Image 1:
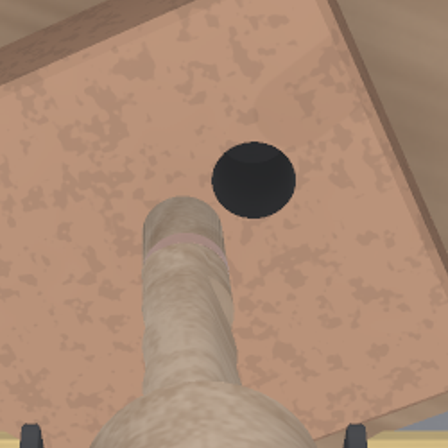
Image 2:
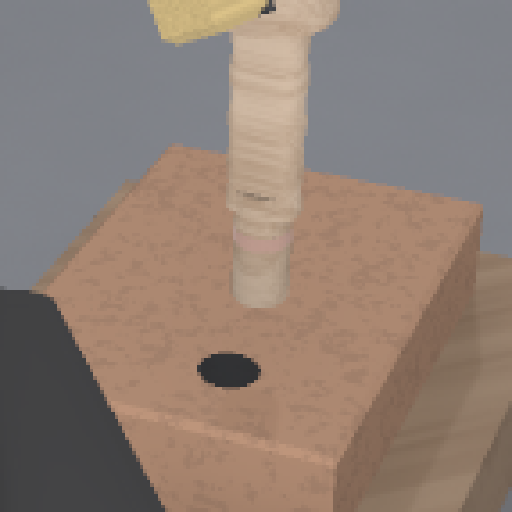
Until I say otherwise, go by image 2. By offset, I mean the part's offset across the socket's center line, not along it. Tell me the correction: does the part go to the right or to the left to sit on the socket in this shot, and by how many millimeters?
To the left, 3 millimeters

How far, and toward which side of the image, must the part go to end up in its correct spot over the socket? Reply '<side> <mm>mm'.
left 3mm

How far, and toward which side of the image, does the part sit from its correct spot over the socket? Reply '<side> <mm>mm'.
right 3mm

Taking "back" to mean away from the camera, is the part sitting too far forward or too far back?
too far back

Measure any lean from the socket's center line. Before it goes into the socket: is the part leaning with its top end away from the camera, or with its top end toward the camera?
toward
